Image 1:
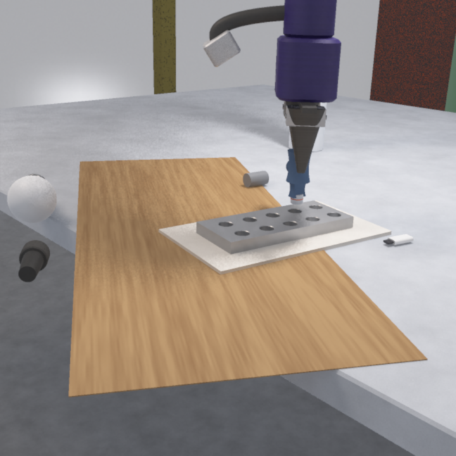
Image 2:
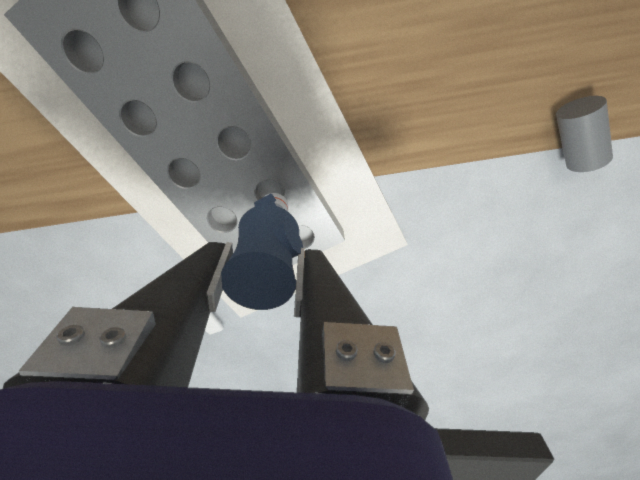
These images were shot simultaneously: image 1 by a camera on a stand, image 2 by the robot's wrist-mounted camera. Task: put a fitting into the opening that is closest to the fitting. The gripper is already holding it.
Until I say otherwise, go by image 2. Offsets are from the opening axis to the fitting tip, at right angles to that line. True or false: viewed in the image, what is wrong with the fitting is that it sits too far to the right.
True
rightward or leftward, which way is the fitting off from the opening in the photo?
rightward
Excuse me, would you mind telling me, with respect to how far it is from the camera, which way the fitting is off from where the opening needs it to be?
Too far from the camera
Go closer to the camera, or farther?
Closer.
